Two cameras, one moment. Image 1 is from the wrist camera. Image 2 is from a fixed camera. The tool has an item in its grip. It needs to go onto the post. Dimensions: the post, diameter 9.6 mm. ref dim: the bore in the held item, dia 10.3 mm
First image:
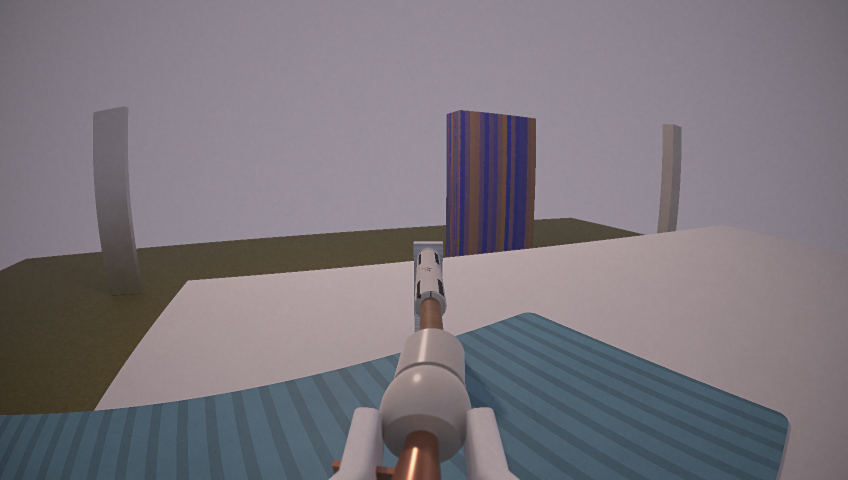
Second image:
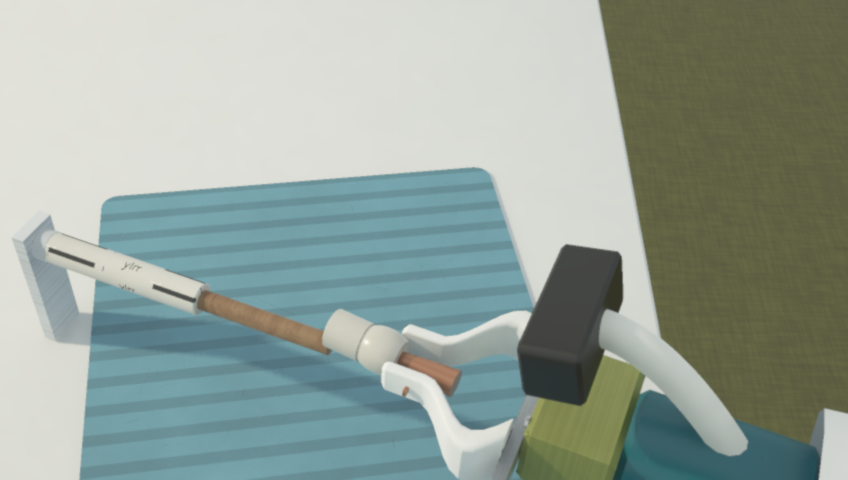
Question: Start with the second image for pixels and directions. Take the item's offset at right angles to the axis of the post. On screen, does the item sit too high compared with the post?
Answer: Yes
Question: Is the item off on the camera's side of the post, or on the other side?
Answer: the camera's side
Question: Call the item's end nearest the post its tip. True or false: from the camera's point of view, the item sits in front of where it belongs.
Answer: True
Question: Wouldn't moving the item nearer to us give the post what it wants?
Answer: No
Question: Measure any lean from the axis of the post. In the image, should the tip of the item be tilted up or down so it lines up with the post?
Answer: down
